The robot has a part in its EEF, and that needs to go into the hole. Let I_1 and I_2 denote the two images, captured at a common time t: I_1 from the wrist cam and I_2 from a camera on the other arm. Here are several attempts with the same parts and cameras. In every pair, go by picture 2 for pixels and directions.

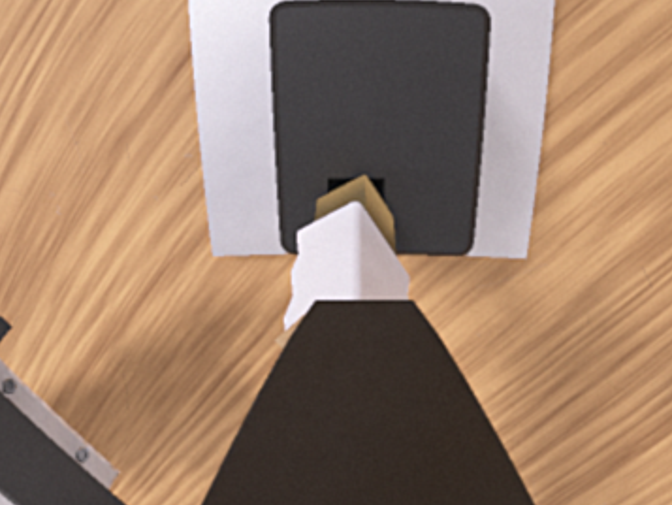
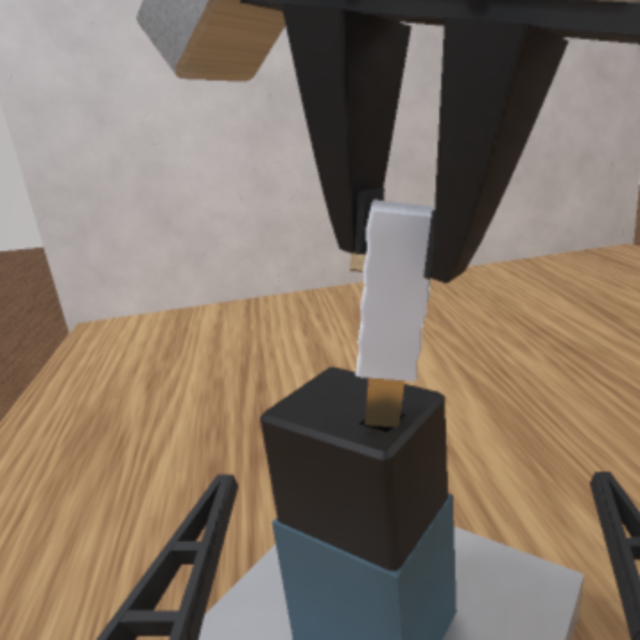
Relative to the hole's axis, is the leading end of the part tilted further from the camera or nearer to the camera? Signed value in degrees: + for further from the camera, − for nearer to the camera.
+5.6
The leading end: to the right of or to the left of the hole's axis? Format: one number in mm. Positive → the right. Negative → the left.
-0.1
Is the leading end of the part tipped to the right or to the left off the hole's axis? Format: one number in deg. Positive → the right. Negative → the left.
-8.6

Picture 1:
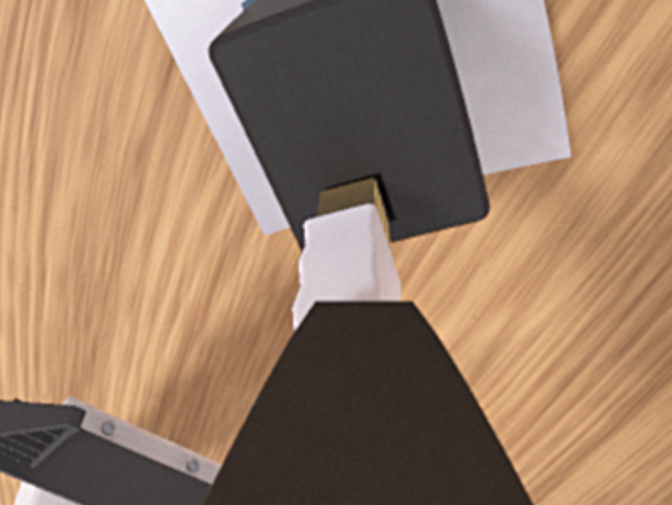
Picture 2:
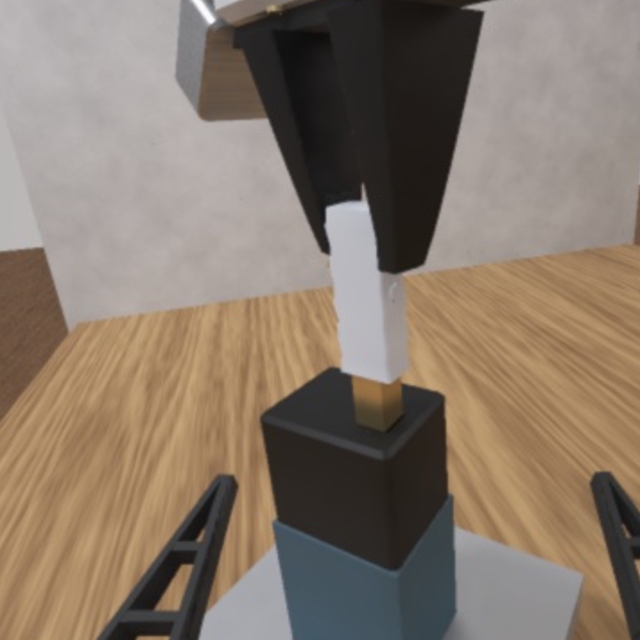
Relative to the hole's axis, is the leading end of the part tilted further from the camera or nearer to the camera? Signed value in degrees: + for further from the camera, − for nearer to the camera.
0.0
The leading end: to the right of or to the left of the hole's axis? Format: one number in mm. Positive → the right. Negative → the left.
-0.9
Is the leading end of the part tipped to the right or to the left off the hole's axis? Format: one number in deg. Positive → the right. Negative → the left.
0.0

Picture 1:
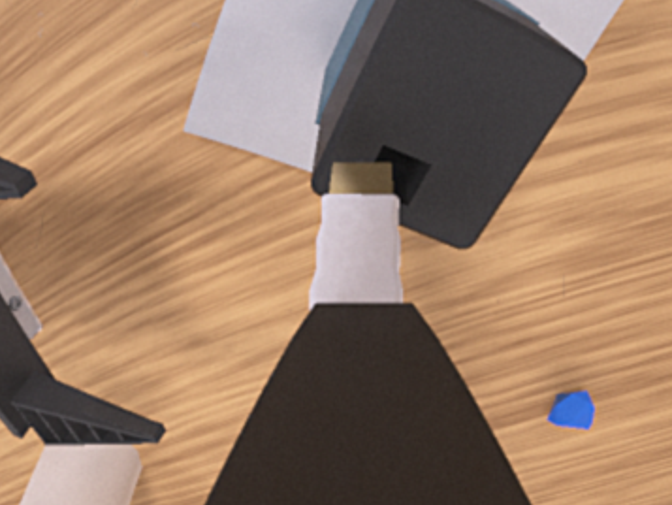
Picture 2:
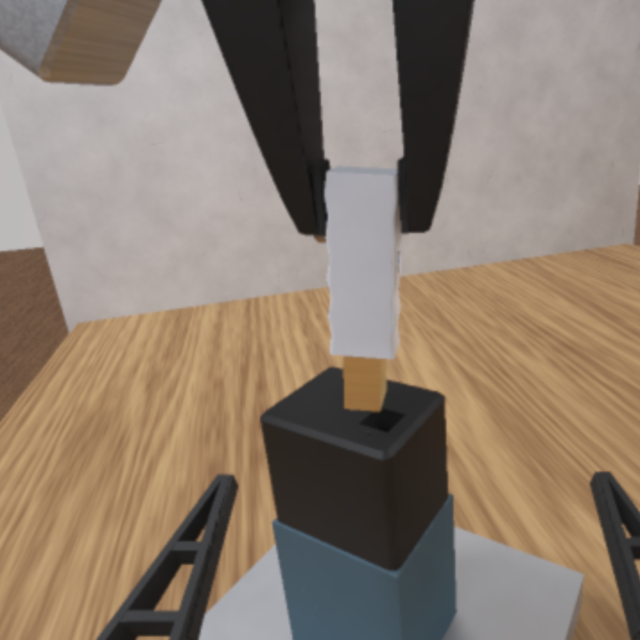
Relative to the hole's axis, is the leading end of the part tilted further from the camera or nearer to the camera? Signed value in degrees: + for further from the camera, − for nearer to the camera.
+2.5
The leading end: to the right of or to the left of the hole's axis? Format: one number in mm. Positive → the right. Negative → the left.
-5.0
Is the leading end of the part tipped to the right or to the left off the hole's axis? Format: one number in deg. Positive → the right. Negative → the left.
-4.3
